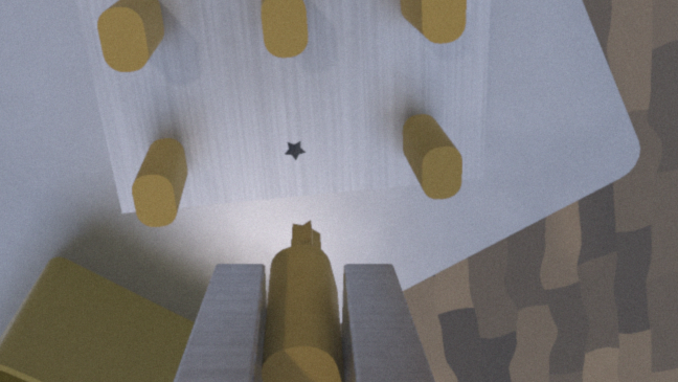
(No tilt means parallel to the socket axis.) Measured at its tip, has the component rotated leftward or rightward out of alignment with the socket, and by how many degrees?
Rightward, 4°
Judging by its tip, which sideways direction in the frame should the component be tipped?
Left
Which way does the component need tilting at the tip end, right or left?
Left
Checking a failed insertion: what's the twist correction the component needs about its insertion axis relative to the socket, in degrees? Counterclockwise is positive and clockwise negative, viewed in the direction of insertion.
-9°
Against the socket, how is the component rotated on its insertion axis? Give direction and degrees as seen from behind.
Anticlockwise 9°
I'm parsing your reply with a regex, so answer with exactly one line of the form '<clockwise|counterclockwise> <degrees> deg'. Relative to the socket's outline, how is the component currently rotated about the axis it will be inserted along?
counterclockwise 9 deg
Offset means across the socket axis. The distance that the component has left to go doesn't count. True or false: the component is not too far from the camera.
True
